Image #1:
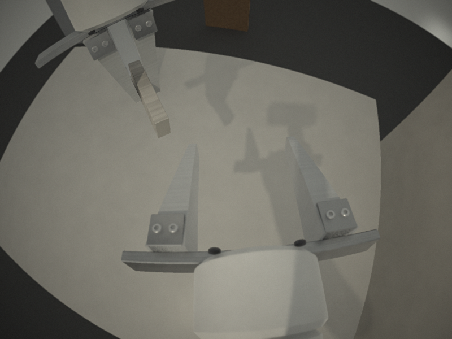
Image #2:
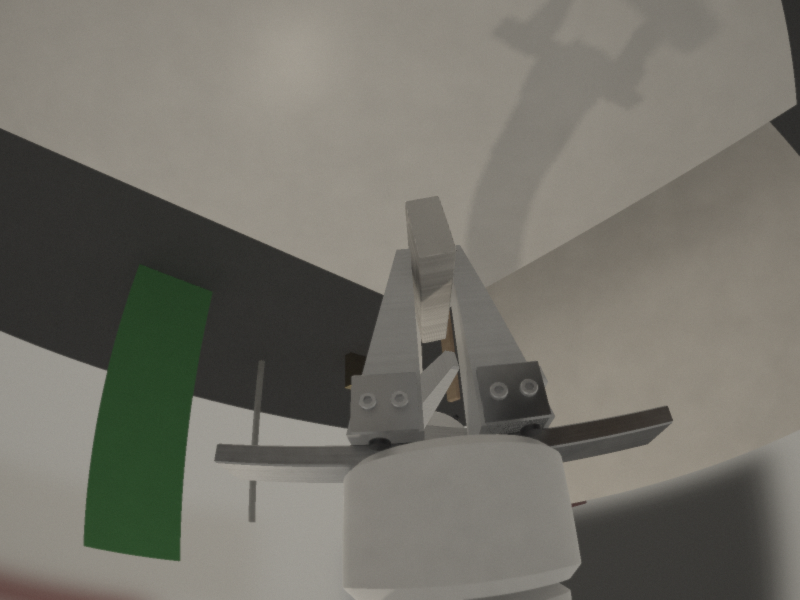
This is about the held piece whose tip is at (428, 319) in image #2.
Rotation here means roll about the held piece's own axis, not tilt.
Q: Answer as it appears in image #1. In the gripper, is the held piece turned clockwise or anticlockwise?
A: clockwise

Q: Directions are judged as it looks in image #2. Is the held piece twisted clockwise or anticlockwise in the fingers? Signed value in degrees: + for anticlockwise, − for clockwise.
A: 8

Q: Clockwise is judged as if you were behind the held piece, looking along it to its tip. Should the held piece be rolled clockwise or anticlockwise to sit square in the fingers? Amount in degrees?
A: clockwise, 8 deg
